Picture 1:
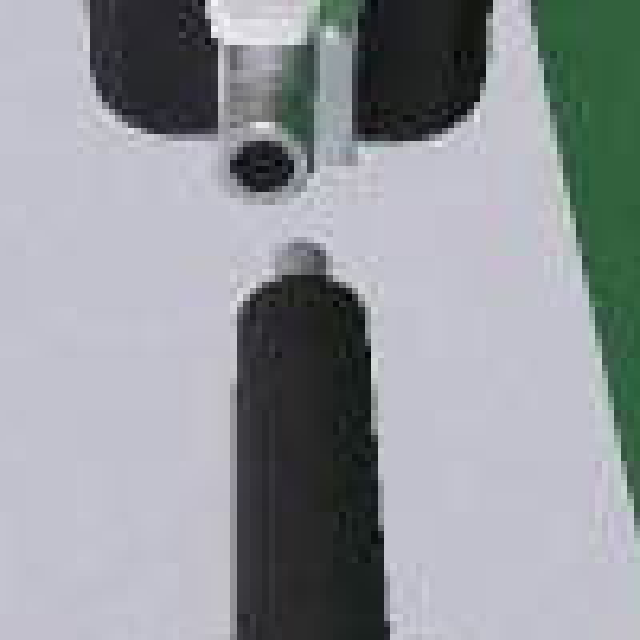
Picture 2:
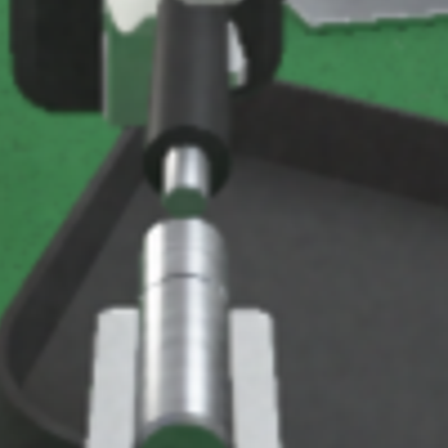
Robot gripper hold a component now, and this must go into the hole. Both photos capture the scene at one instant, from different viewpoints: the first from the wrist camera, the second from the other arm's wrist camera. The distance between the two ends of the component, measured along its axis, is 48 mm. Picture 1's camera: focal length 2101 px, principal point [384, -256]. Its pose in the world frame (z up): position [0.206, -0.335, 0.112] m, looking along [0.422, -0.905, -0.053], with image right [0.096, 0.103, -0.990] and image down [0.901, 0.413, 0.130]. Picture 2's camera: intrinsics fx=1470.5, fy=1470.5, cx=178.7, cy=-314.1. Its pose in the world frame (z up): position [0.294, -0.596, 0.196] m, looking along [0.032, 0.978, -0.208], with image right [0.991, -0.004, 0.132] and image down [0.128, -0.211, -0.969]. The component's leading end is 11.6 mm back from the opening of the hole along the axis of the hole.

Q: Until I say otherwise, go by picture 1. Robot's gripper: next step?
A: Swing the component's back end 3° left, pivoting on its leading end. Shift the component 3 mm left. Then push it straight in.
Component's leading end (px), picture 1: [300, 262]
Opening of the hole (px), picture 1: [262, 167]
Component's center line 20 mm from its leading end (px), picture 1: [306, 464]
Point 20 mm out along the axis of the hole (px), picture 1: [250, 338]
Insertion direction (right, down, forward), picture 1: [-0.01, -0.42, 0.91]
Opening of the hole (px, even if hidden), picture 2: [184, 251]
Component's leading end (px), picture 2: [185, 203]
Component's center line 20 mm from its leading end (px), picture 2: [190, 99]
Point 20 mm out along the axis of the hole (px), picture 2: [185, 126]
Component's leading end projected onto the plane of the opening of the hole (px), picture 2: [185, 281]
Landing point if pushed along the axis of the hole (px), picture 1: [304, 168]
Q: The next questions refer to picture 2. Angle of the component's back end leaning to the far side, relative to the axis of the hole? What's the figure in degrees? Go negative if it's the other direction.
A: 3
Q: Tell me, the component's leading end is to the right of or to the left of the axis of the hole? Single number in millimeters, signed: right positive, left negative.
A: 0
